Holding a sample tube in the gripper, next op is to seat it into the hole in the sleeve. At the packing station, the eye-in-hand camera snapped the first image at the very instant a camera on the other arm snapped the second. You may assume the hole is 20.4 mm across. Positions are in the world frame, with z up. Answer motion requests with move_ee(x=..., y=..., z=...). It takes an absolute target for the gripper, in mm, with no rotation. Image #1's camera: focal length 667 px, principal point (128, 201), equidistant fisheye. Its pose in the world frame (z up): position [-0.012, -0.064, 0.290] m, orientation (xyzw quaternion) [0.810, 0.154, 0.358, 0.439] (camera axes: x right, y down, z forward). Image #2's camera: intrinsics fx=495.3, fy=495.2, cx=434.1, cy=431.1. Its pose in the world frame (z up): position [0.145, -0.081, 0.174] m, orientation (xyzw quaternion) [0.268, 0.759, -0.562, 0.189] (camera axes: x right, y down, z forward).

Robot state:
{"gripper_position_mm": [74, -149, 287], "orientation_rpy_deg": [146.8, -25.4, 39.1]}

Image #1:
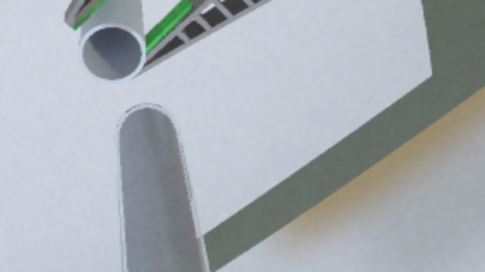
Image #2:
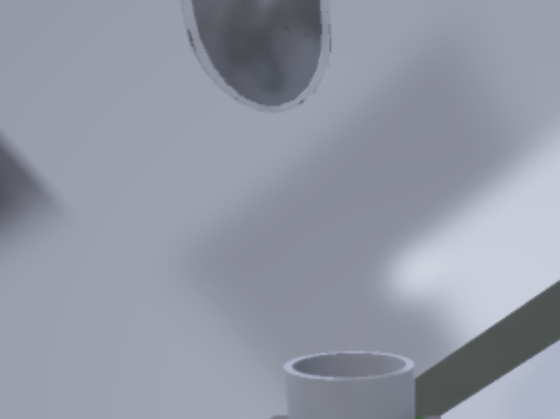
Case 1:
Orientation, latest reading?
[146.8, -25.4, 39.1]
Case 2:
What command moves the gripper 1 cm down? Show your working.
Now at [74, -149, 287]
Move by [0, 0, -10]
x: 74 + 0 = 74
y: -149 + 0 = -149
z: 287 - 10 = 277
=> move_ee(x=74, y=-149, z=277)
